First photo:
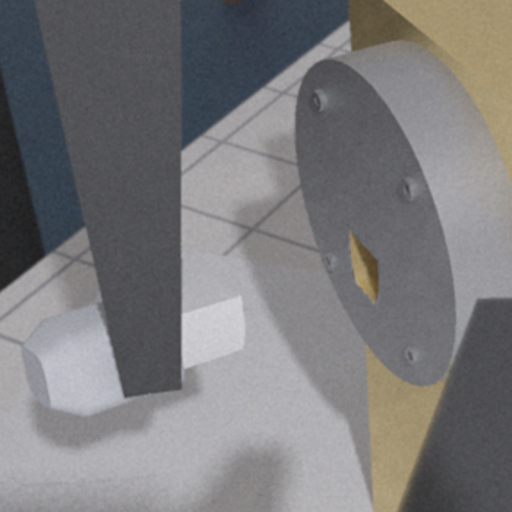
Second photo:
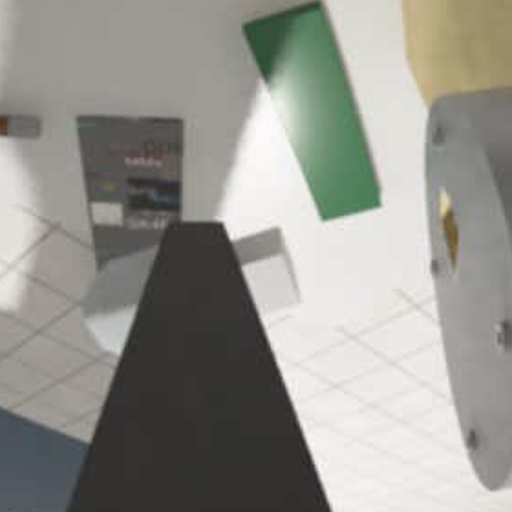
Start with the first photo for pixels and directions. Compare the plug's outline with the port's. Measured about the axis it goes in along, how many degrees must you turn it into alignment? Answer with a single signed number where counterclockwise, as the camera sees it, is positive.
-14 degrees
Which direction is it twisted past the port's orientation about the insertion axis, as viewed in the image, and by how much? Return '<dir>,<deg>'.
counterclockwise,14
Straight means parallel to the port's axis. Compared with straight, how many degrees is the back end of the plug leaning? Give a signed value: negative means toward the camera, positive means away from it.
-9°
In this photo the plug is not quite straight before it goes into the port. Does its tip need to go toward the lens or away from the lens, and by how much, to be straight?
Toward the lens, 9°
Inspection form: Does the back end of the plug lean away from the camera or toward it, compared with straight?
The back end leans 9° toward the camera.
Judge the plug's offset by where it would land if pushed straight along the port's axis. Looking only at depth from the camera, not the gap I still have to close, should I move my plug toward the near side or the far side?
Toward the far side.
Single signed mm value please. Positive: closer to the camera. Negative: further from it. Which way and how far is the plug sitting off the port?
1
